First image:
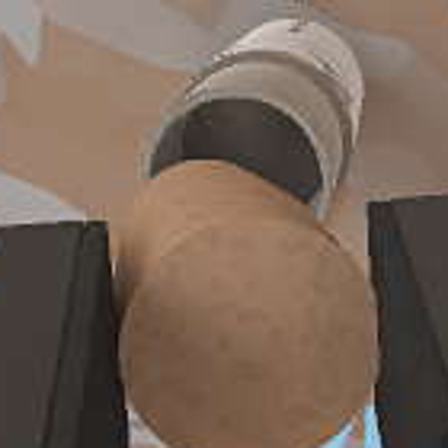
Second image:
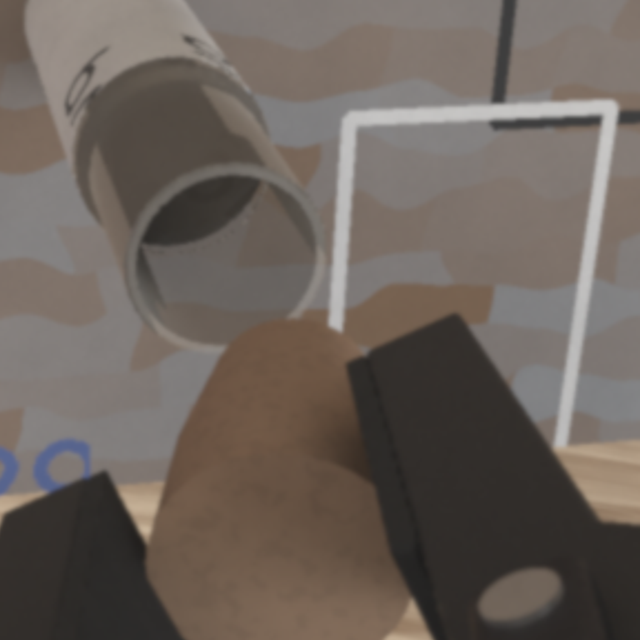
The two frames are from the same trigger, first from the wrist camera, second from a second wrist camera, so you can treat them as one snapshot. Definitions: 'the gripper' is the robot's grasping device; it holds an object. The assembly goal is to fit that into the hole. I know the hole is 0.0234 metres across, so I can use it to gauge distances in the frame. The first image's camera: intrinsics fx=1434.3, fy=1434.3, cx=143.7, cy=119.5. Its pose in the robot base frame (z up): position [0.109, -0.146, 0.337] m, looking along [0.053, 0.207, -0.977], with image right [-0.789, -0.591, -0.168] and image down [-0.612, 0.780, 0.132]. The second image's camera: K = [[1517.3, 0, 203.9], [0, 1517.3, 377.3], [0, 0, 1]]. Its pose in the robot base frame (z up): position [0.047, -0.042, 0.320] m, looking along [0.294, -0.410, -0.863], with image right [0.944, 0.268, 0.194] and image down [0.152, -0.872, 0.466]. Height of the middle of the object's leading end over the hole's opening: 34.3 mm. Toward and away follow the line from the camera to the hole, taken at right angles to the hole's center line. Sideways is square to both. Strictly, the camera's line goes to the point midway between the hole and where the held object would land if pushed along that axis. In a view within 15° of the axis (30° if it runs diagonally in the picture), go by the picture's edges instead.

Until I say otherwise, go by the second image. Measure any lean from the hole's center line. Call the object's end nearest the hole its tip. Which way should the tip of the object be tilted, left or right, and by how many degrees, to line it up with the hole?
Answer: Left, 15 degrees
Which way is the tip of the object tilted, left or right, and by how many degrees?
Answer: Right, 15 degrees
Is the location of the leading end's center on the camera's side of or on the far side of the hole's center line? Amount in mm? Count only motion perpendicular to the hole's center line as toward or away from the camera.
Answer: 0 mm
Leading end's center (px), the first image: [202, 236]
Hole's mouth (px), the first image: [234, 183]
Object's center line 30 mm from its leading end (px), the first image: [248, 338]
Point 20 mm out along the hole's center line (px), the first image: [217, 212]
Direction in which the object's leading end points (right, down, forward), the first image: [-0.10, -0.23, 0.97]
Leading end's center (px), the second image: [293, 392]
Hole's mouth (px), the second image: [227, 262]
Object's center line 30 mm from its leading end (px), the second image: [281, 555]
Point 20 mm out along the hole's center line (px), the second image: [263, 332]
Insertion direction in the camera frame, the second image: [-0.19, -0.47, 0.86]
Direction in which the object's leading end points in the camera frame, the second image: [0.09, -0.48, 0.88]
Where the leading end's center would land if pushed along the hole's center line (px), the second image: [226, 263]
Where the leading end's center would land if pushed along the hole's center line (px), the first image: [235, 182]
